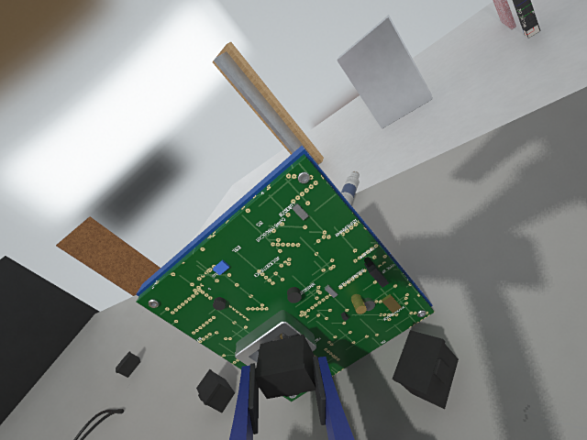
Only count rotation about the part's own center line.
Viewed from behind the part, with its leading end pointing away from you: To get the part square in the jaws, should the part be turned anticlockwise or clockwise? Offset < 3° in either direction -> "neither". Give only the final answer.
Clockwise
